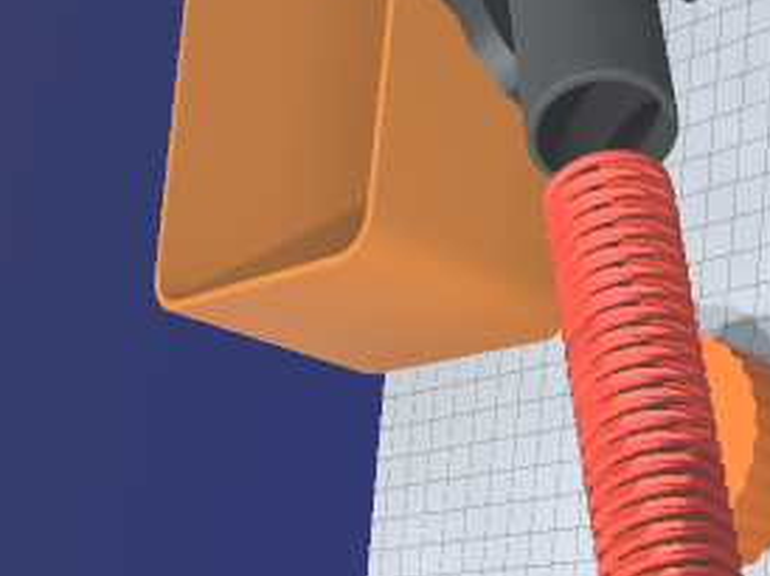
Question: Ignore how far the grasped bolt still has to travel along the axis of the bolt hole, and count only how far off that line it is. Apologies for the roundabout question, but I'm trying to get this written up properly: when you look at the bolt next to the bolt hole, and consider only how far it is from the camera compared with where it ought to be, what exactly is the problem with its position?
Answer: It's too close to the camera
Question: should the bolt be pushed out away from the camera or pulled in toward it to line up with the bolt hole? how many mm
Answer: pushed out away from the camera, 2.4 mm
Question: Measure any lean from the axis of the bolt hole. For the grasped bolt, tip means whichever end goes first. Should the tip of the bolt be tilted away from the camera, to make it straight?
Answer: Yes
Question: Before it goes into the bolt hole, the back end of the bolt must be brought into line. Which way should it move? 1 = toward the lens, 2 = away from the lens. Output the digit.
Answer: 1
